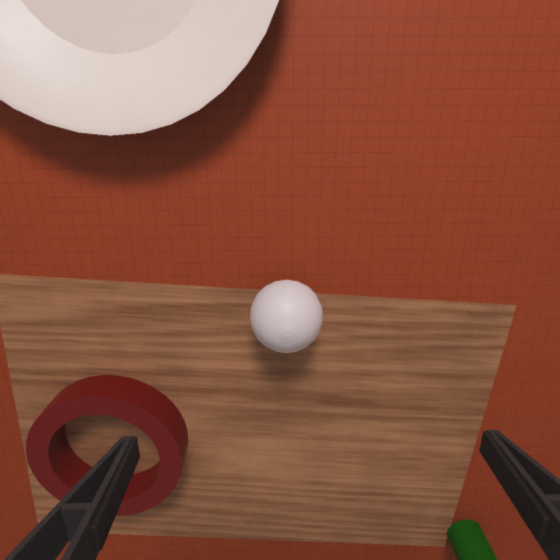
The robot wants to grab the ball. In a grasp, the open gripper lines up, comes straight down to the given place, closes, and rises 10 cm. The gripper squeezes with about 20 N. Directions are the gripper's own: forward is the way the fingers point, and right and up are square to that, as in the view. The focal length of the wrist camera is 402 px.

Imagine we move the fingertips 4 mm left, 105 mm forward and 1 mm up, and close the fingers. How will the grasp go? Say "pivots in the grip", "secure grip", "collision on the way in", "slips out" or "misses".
slips out

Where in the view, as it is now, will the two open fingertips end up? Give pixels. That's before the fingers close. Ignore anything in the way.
(190, 307) and (382, 304)

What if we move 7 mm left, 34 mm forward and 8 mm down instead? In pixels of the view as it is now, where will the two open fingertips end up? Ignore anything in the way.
(150, 400) and (418, 396)

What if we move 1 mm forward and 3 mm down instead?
(141, 453) and (478, 447)

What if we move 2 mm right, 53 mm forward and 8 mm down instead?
(184, 373) and (425, 369)

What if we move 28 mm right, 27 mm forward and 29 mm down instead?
(238, 453) and (505, 448)

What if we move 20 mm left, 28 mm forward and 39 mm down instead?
(125, 471) and (385, 467)

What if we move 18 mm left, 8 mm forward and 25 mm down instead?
(104, 486) and (408, 481)

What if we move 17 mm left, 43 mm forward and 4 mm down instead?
(130, 379) and (388, 375)
